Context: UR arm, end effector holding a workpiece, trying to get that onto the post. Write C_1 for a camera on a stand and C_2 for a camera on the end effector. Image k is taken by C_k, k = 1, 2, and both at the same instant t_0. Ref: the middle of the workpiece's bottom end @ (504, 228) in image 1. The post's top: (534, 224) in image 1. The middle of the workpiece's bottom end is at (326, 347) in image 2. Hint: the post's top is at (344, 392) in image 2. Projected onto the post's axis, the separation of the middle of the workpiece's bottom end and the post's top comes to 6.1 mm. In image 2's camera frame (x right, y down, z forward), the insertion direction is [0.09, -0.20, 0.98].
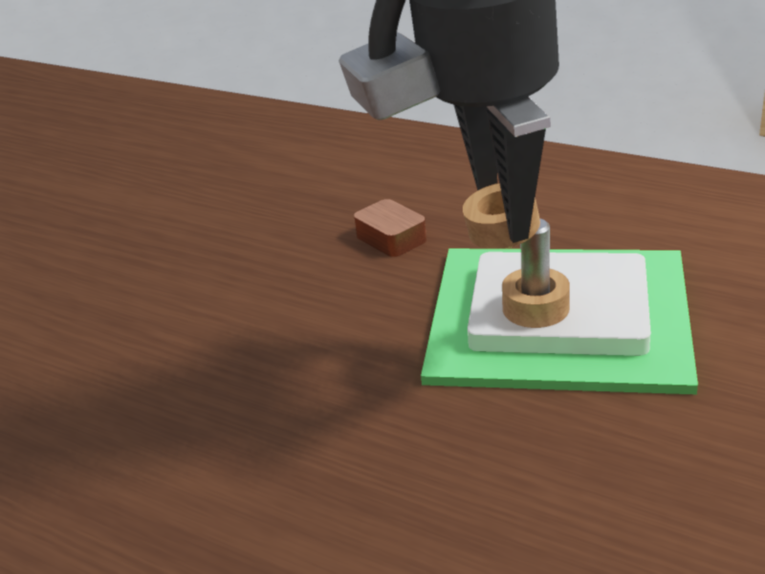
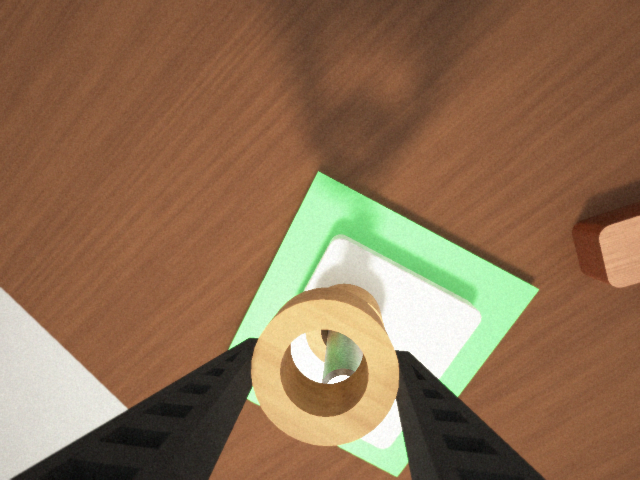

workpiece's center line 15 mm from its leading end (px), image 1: (499, 206)
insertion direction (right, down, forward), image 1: [0.09, 0.83, 0.55]
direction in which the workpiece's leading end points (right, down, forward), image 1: [0.26, 0.79, 0.56]
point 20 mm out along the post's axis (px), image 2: (343, 439)
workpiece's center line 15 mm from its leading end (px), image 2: (324, 368)
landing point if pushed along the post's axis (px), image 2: (327, 338)
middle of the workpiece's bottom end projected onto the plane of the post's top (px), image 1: (504, 237)
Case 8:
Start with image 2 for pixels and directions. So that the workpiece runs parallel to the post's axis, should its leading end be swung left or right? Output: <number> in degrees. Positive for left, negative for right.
-1
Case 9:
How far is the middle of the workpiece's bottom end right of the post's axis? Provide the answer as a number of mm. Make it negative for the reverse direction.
-6.9
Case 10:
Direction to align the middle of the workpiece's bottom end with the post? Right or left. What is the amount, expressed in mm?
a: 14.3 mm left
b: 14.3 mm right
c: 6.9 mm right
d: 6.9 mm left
c
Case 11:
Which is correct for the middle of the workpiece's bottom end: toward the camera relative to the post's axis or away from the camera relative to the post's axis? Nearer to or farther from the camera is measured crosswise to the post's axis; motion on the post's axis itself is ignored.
toward
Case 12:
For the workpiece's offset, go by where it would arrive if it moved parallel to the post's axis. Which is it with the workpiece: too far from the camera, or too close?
Too close to the camera, 21.3 mm.
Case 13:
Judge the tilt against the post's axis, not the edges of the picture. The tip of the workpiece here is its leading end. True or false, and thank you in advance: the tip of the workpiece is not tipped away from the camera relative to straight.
False
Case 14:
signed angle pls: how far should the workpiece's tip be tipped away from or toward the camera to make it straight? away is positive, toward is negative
-10°
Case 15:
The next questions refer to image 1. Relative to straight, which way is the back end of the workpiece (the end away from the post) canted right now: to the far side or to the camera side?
Camera side
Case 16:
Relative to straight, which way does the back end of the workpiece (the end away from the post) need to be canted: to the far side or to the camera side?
Far side
